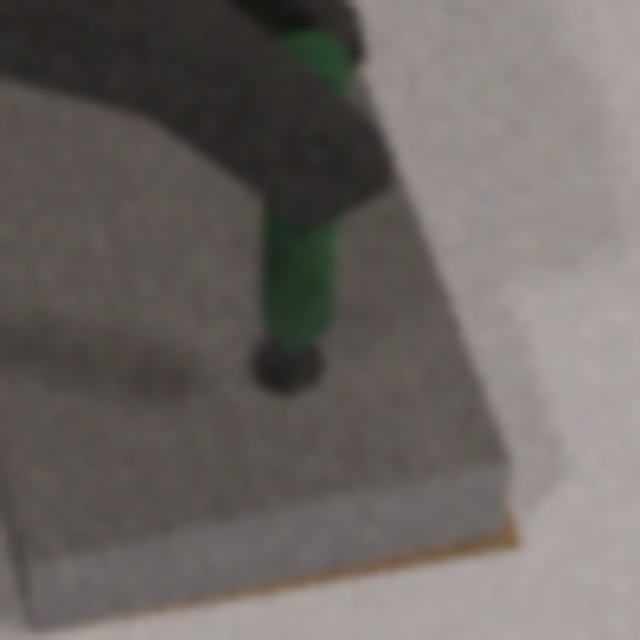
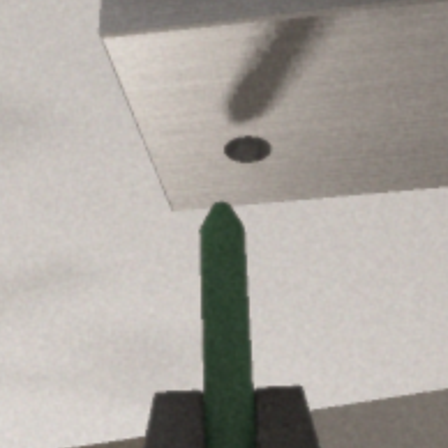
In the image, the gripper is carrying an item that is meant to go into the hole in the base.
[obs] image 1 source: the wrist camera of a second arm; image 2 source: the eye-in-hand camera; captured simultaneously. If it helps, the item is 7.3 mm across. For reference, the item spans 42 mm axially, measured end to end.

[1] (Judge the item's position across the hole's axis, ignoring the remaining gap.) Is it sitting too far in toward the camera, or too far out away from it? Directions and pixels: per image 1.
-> Too far in toward the camera
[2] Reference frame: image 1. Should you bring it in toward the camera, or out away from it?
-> Out away from it
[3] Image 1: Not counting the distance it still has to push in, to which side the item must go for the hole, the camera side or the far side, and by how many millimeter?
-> To the far side, 4 mm.
